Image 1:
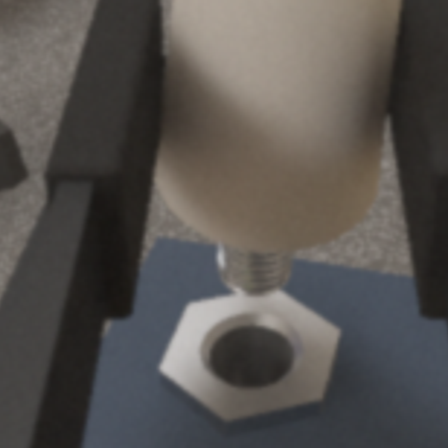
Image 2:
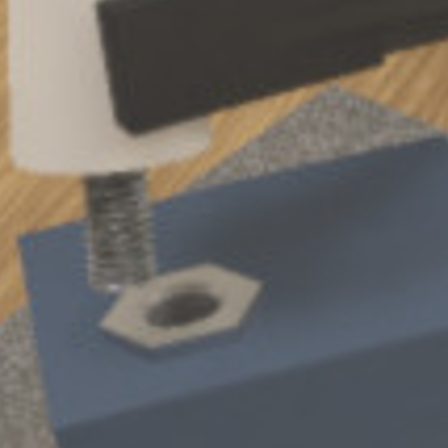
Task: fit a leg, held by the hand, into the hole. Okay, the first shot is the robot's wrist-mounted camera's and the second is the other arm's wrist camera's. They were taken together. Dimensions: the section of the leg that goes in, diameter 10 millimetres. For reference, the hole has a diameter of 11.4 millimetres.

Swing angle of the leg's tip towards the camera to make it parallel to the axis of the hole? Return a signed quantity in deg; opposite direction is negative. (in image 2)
-8
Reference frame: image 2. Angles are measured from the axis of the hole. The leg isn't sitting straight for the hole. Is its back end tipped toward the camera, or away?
Away
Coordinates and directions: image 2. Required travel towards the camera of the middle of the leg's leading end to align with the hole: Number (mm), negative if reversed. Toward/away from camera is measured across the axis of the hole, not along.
-2.0
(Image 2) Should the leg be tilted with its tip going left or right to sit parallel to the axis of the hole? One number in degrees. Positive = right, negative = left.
7
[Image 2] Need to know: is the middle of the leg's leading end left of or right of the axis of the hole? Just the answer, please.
left
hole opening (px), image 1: (251, 349)
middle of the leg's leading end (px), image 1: (253, 269)
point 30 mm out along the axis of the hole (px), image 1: (249, 160)
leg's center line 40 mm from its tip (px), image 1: (282, 35)
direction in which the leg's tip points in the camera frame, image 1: [-0.09, 0.80, 0.59]
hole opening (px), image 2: (181, 304)
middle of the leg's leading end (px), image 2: (123, 281)
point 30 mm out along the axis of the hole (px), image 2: (142, 116)
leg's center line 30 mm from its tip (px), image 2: (106, 76)
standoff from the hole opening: 6.8 mm
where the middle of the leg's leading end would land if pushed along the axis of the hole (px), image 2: (132, 321)
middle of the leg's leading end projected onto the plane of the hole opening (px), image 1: (254, 308)
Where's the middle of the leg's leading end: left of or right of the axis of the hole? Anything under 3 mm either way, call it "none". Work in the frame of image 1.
none
